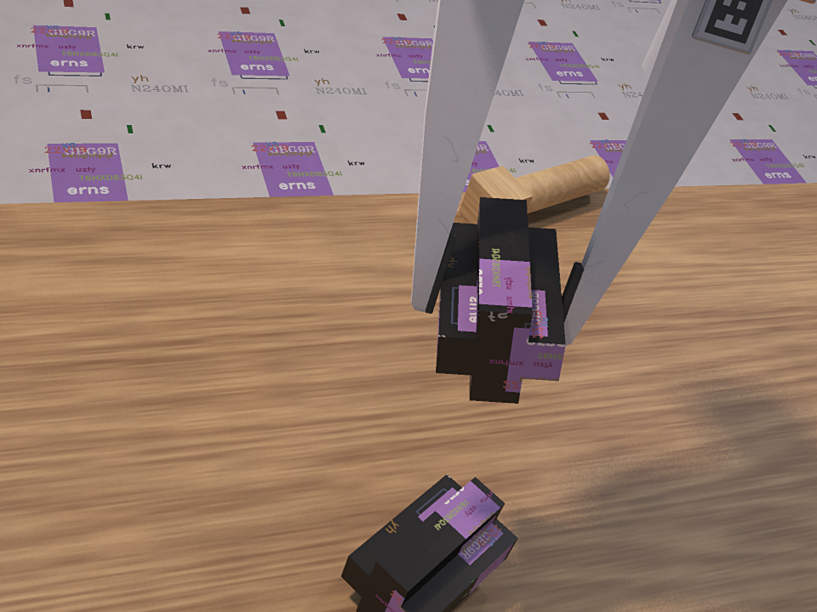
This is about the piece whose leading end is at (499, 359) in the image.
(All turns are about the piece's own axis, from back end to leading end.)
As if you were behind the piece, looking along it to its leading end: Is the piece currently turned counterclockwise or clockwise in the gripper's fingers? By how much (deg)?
Clockwise, 13°

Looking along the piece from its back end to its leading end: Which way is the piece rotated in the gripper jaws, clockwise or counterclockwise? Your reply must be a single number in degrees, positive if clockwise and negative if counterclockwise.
13
